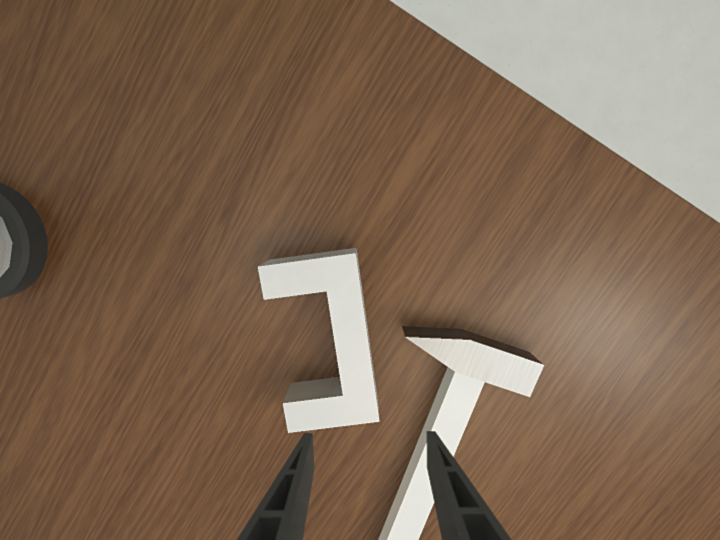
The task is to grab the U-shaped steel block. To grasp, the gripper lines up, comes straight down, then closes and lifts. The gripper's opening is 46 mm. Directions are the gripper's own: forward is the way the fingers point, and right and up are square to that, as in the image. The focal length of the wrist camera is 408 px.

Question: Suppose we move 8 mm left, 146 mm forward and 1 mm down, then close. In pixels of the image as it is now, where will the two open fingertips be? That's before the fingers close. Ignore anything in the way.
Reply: (326, 336) and (387, 334)

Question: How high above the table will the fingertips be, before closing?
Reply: 7 mm

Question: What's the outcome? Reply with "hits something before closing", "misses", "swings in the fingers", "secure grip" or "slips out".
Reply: secure grip

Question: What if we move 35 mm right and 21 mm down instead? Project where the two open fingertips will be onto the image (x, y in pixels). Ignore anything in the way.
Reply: (401, 495) and (512, 493)

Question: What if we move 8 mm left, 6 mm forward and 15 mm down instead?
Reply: (297, 476) and (404, 474)
